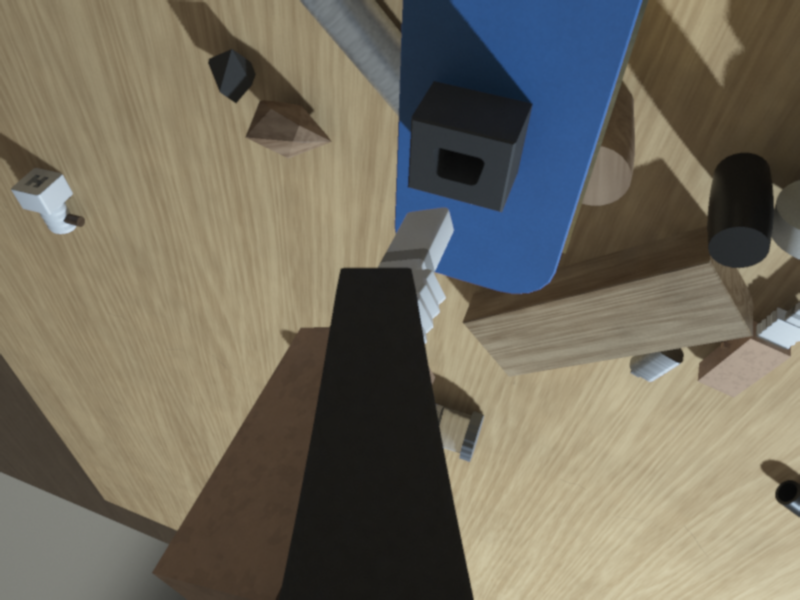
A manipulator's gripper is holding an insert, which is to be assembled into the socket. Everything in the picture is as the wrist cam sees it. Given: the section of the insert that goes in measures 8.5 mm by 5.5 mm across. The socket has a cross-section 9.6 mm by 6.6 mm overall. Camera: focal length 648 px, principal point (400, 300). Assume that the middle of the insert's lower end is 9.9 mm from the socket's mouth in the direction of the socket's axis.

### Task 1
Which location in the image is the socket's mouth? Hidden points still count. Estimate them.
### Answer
(457, 167)
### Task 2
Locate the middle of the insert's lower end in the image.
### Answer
(432, 221)
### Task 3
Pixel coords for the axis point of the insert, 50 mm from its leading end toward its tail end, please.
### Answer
(311, 461)
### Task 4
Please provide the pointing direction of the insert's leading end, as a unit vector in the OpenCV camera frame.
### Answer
[0.35, -0.70, 0.62]
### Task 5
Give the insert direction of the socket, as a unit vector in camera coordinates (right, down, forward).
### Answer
[0.35, -0.71, 0.61]
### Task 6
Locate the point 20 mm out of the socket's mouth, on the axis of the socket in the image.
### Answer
(421, 239)
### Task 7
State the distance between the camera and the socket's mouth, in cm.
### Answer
12.0 cm
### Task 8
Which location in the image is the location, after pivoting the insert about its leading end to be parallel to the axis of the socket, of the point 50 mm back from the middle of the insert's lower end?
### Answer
(312, 464)
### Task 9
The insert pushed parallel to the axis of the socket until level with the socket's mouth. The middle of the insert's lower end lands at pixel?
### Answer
(449, 187)
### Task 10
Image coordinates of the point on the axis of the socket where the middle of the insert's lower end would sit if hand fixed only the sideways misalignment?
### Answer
(440, 201)
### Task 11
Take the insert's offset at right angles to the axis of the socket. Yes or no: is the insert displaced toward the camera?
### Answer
No
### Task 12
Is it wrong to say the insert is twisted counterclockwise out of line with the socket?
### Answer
No
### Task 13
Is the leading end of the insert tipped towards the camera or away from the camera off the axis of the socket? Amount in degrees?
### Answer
Away, 0.9°
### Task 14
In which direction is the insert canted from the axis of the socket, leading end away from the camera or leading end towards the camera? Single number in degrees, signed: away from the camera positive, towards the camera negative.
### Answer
0.9
